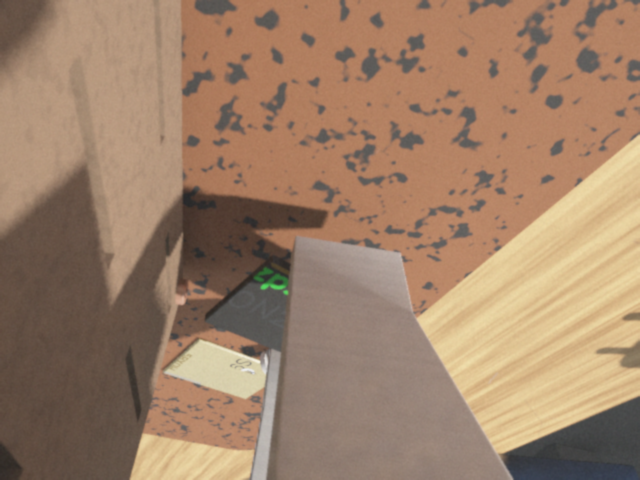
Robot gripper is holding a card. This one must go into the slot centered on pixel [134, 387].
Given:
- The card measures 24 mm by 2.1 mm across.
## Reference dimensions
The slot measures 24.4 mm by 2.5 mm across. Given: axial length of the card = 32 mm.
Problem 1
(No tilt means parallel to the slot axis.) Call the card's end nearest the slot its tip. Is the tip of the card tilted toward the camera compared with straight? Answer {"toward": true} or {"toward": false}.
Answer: {"toward": true}
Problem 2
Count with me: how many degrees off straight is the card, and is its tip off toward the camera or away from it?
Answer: 26.3 degrees, toward the camera.
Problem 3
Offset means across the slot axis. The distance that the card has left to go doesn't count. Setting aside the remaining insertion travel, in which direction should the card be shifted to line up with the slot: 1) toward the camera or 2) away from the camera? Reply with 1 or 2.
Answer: 1
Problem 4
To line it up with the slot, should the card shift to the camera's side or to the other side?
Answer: the camera's side
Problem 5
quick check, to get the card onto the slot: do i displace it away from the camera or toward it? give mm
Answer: toward the camera, 10 mm
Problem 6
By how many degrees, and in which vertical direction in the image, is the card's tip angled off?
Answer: 12.8° up
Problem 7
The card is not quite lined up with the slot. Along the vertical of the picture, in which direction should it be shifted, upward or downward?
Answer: Downward
